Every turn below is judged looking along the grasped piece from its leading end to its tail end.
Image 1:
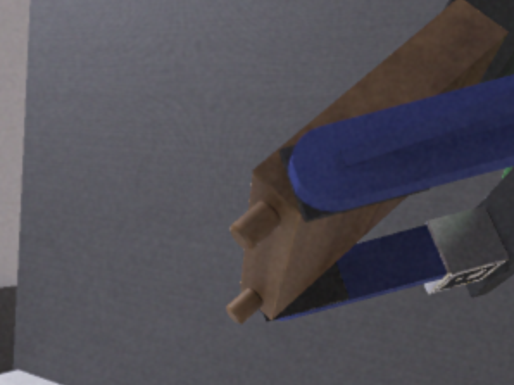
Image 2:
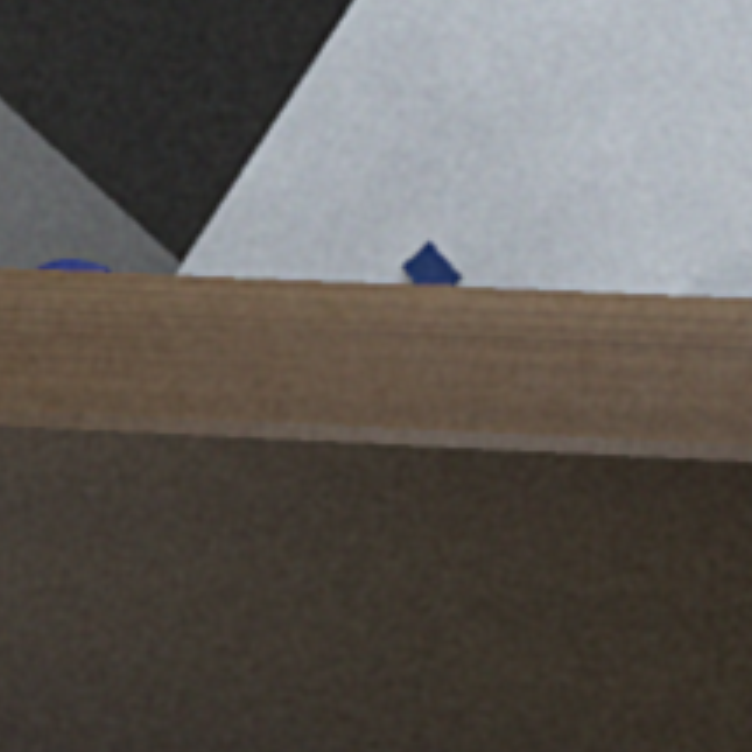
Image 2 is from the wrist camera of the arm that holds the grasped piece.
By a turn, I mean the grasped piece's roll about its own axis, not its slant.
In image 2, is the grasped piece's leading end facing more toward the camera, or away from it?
away
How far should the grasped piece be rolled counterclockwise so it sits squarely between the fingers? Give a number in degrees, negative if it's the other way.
-2
